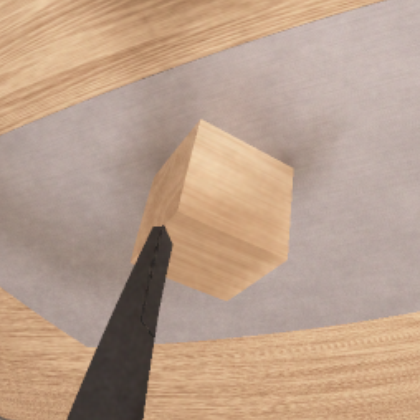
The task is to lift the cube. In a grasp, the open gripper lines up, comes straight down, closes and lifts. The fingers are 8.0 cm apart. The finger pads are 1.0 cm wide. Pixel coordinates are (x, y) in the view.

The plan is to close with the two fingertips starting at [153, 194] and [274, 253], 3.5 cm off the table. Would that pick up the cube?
Yes
